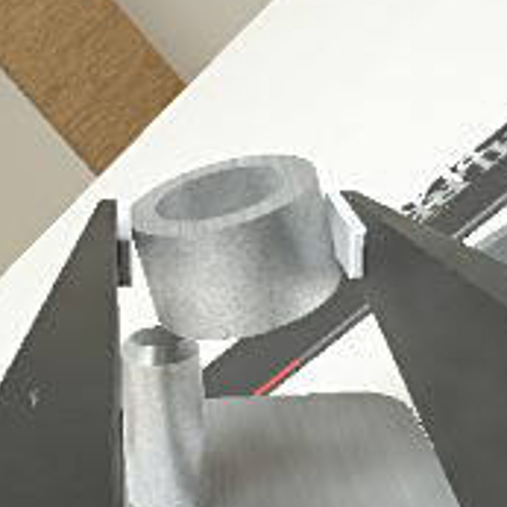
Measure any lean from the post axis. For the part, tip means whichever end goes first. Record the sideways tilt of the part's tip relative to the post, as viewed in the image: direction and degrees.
Right, 11.7°

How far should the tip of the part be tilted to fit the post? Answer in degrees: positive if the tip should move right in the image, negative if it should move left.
-11.7°

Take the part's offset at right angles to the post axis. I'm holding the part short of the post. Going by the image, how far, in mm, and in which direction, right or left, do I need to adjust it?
12.8 mm, left

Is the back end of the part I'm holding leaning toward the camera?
Yes.
